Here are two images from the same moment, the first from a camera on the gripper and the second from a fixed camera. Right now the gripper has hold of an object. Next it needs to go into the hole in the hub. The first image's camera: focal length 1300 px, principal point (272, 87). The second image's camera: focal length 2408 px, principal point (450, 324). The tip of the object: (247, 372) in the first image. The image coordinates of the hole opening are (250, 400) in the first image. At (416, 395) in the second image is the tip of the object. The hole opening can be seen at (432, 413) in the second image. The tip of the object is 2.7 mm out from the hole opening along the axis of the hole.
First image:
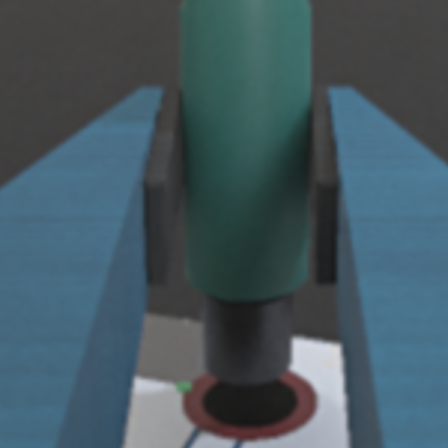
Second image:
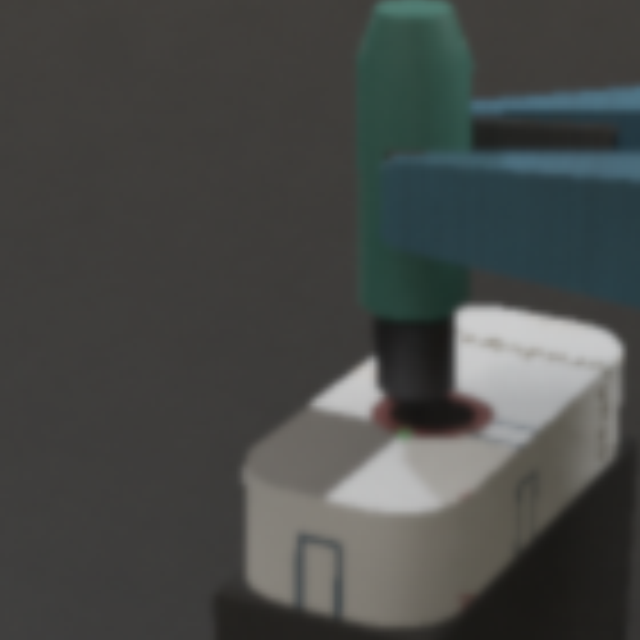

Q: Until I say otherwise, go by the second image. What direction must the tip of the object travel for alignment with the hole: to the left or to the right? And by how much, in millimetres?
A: 2.3 mm right
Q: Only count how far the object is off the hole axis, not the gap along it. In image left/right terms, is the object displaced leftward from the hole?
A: Yes
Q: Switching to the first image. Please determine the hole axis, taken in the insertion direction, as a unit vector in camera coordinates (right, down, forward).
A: [0.00, 0.94, 0.34]
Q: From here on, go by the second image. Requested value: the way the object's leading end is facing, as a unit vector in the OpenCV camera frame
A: [0.00, 0.93, 0.36]
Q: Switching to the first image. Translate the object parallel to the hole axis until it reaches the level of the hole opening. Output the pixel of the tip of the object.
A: (247, 390)
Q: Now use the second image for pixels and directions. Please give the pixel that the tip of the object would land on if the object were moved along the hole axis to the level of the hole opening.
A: (415, 413)
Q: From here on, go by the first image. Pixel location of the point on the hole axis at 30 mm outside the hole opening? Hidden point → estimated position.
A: (248, 181)
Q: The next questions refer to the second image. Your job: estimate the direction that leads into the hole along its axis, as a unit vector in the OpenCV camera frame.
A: [-0.03, 0.93, 0.37]
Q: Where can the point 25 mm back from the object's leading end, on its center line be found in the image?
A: (415, 223)
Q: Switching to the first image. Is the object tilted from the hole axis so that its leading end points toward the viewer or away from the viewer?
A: Toward
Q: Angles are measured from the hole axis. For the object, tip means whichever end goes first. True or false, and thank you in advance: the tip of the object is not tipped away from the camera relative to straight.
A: True
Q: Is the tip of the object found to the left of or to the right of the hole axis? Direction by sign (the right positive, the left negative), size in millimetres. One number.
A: -0.3
